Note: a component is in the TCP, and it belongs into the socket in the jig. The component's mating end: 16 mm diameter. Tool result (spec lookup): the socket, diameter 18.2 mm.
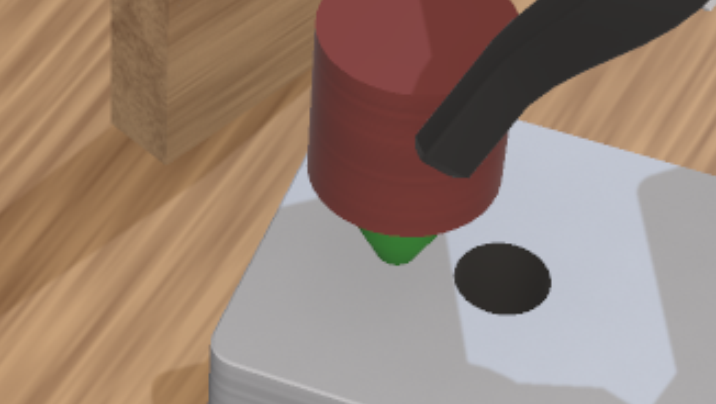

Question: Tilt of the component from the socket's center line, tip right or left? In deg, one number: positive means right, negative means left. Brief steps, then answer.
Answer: Tip at (396, 250)
50 mm back along its center line: (416, 50)
If it were straight, that would be at (418, 57)
The difference has a component of 3.9 px left
At about 5.81 px/mm, that's 3.9 / 5.81 = 0.7 mm
Its upper end leans asin(0.7 / 50) = 1° that way, so its tip points right
Answer: +1
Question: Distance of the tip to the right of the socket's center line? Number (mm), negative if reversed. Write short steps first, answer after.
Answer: Tip at (396, 250), socket at (502, 278)
Gap along the axis ≈ 4.3 mm
Pushed straight in, it lands at (394, 265)
Its miss has a component of 109.0 px left
Scale that way ≈ 5.36 px/mm
Offset = 109.0 / 5.36 = 20.3 mm
Answer: -20.3
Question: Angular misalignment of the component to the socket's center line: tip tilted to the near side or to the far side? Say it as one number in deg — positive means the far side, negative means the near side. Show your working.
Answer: Tip at (396, 250)
50 mm back along its center line: (416, 50)
If it were straight, that would be at (418, 57)
The difference has a component of 6.5 px to the far side
At about 3.98 px/mm, that's 6.5 / 3.98 = 1.6 mm
Its upper end leans asin(1.6 / 50) = 2° that way, so its tip points to the near side
Answer: -2
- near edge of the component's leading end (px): (393, 265)
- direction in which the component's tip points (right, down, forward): [0.02, 0.69, 0.73]
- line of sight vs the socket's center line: 42°
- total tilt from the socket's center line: 2°
